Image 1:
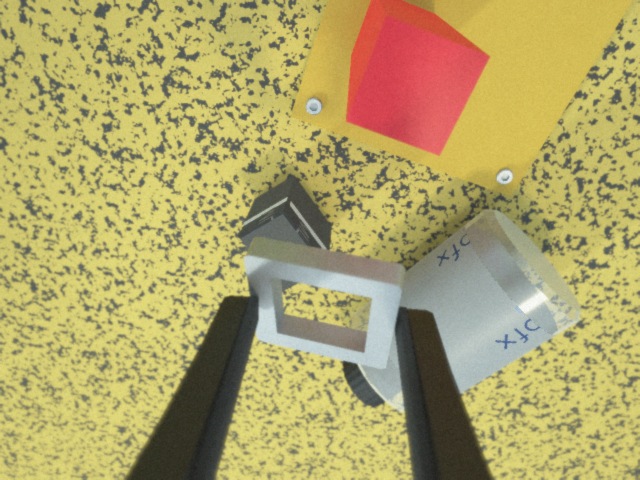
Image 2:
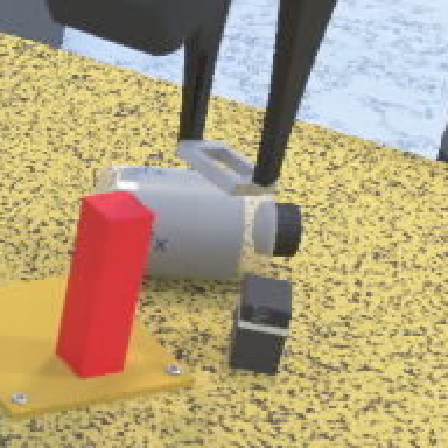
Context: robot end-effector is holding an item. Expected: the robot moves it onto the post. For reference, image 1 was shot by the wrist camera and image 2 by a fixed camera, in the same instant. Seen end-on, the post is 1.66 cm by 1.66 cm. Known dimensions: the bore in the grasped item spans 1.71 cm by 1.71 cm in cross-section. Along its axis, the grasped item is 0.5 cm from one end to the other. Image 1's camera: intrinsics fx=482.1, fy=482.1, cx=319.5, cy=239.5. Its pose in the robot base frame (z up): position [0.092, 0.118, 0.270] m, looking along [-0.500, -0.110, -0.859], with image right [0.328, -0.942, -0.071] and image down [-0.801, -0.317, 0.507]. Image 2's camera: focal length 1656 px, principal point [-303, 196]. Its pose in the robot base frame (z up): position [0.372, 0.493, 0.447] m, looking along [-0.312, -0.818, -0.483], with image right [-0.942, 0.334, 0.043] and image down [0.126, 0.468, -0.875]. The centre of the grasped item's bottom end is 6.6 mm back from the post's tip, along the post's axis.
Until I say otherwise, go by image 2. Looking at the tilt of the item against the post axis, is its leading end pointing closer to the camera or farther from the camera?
closer
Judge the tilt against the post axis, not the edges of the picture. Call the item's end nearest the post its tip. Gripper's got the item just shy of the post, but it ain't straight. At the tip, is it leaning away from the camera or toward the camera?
Toward
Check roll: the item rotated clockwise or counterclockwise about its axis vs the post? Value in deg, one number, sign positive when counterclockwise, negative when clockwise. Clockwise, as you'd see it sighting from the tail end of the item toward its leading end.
16.4
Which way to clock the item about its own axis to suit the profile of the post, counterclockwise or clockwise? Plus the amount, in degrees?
clockwise, 16.4°
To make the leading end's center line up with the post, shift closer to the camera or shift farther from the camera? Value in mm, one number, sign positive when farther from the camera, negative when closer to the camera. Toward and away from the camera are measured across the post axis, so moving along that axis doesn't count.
-23.1
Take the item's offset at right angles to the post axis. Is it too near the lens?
No
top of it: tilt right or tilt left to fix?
left
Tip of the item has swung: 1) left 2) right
1
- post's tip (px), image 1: [414, 90]
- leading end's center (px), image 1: [326, 296]
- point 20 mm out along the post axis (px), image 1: [431, 131]
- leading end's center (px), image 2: [222, 174]
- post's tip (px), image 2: [118, 205]
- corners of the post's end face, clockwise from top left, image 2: [82, 196], [126, 190], [155, 214], [110, 221]
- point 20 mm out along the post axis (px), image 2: [129, 150]
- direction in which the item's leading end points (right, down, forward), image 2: [-0.36, 0.83, 0.43]
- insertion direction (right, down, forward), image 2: [-0.04, 0.87, 0.48]
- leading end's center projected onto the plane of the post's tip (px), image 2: [218, 191]
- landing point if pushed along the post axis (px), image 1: [328, 275]
